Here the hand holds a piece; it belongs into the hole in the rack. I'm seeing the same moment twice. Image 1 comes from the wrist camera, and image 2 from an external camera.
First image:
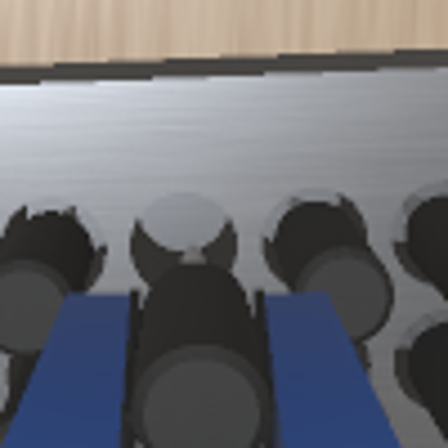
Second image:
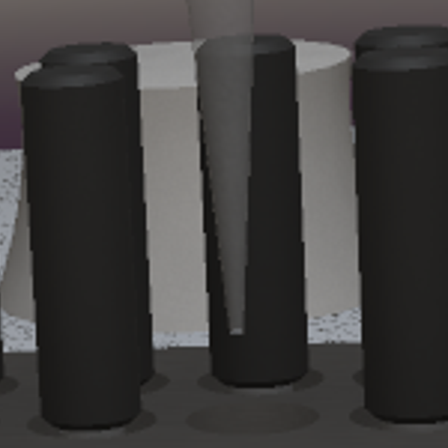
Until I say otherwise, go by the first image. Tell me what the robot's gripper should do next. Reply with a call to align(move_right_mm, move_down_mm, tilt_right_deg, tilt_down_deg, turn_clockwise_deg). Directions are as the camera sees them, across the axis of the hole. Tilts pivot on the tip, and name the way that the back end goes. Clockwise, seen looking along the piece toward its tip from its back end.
align(-1.1, 1.1, 0, 0, 0)
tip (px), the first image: (192, 250)
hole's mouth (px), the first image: (183, 246)
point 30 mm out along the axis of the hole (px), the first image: (184, 290)
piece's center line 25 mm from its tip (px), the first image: (194, 288)
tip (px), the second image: (236, 331)
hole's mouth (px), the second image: (252, 418)
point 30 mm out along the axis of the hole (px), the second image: (239, 143)
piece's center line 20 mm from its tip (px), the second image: (227, 147)
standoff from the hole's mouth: 9.8 mm
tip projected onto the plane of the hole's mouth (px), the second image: (240, 420)
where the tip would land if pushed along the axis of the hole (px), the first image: (192, 237)
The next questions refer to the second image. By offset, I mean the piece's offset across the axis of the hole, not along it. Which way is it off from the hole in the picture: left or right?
Left
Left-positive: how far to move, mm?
-1.2 mm
